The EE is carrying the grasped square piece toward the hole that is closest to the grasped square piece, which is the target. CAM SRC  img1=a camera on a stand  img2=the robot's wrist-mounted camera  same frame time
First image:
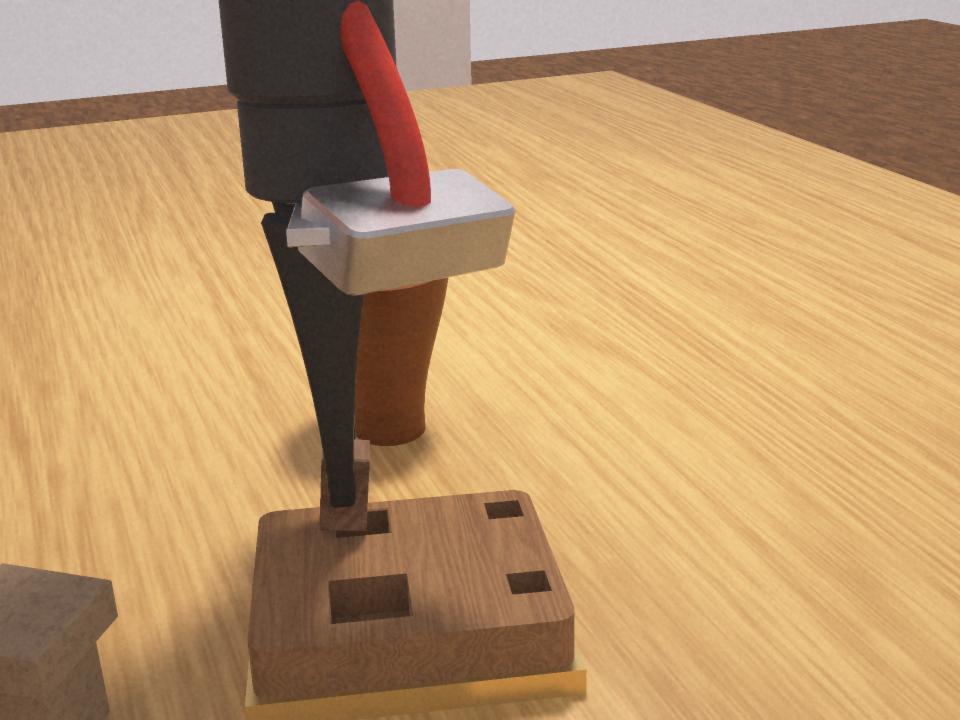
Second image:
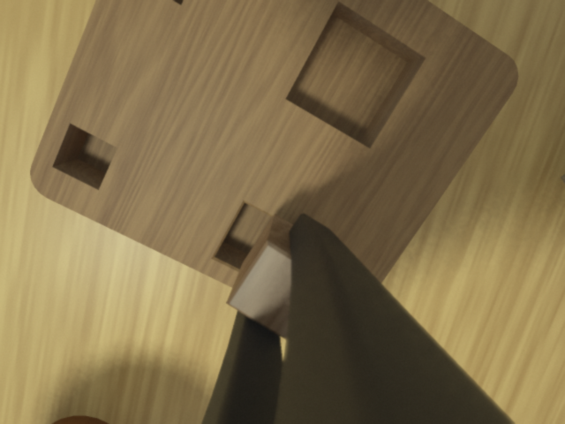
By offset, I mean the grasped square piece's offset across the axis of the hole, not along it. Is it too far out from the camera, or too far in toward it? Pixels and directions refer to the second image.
Too far out from the camera, 1.1 mm.

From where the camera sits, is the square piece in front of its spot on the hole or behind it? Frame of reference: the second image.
behind

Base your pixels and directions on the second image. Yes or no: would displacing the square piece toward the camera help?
Yes

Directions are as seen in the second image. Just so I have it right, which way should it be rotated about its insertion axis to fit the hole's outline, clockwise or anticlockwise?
Anticlockwise

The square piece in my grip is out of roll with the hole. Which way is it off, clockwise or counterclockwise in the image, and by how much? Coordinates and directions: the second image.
Clockwise, by 3°.

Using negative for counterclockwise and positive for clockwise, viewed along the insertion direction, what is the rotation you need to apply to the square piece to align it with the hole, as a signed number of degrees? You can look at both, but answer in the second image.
-3°

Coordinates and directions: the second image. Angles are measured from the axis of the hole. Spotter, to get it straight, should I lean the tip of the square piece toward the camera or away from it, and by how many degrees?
Toward the camera, 5°

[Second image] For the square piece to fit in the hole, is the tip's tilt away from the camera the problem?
Yes

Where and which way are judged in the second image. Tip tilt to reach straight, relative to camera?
5° toward the camera.

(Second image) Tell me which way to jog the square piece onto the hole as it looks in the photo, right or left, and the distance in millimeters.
Left, 8.5 millimeters

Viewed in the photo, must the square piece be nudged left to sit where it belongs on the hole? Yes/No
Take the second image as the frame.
Yes

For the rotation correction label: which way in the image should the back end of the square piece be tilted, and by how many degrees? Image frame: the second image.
Right, 4°
